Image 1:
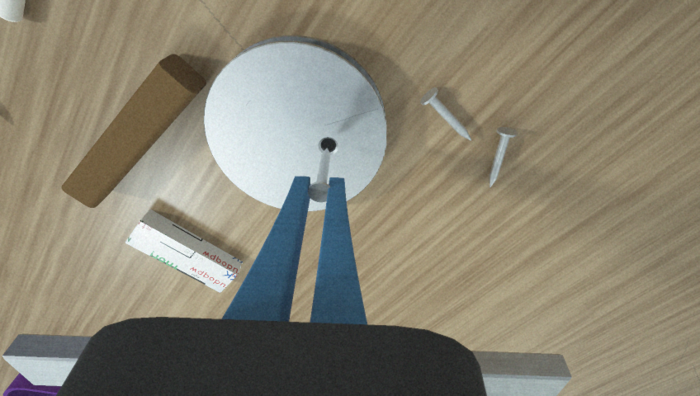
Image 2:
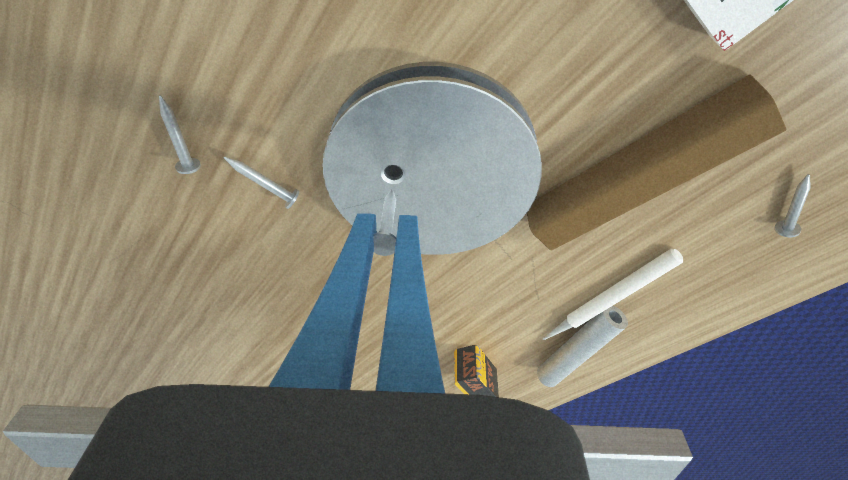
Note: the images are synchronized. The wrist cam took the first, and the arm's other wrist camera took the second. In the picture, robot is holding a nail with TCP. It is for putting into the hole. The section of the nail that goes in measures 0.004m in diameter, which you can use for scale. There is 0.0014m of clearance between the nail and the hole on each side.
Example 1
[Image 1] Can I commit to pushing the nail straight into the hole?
No. Tilt the nail's back end 6° to the near side, pivoting on its tip. Shift the nail 0.19 cm to the far side. Then guide it straight in.
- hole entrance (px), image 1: (328, 146)
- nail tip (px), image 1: (327, 148)
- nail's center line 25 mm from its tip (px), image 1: (321, 185)
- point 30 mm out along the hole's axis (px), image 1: (321, 183)
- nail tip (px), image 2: (391, 189)
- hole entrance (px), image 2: (393, 174)
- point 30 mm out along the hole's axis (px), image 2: (385, 234)
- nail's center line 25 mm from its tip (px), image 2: (384, 235)
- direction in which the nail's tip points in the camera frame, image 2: [0.02, -0.65, 0.76]
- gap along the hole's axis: 0.61 cm
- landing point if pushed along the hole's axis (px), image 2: (393, 178)
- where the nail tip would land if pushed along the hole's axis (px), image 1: (328, 142)

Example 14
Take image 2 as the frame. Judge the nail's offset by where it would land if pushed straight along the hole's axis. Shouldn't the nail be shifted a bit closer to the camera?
Yes

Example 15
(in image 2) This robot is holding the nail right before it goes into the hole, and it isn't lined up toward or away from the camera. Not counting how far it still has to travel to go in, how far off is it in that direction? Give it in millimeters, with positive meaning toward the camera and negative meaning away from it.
-1.9 mm
